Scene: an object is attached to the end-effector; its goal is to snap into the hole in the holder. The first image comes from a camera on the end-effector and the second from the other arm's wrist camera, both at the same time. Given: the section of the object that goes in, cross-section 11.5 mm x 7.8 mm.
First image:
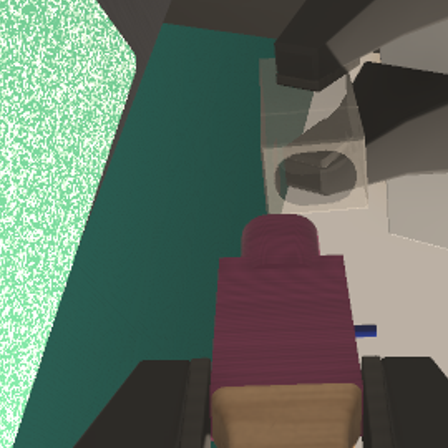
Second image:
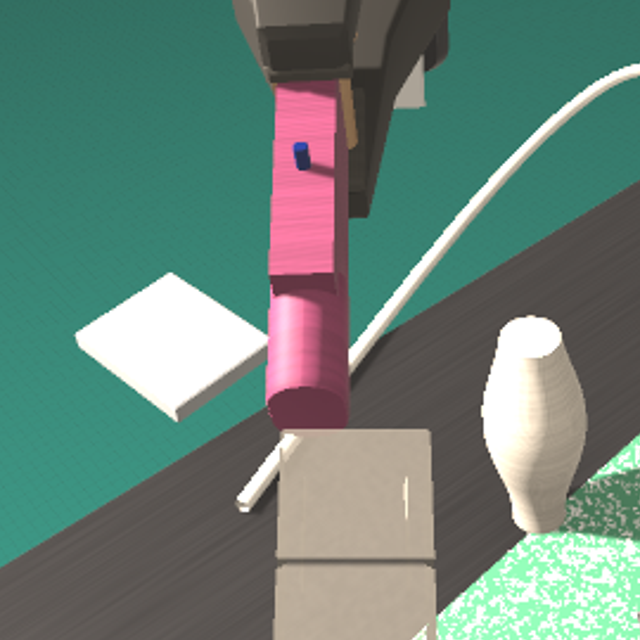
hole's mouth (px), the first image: (315, 178)
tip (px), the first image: (279, 235)
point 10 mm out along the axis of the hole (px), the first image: (319, 210)
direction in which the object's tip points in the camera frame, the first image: [-0.06, -0.34, 0.94]
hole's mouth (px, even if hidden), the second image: (355, 467)
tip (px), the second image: (308, 412)
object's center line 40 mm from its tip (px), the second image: (315, 94)
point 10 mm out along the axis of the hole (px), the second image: (355, 368)
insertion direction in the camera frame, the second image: [0.00, 0.83, -0.56]
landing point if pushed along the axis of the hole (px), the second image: (306, 495)
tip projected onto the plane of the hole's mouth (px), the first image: (278, 207)
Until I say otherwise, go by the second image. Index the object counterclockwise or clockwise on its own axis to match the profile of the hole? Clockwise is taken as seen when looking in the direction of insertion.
counterclockwise
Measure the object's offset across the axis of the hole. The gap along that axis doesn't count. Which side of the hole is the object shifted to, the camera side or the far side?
The far side, 6.3 mm.
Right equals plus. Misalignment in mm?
-4.5 mm
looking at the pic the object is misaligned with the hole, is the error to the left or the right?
to the left
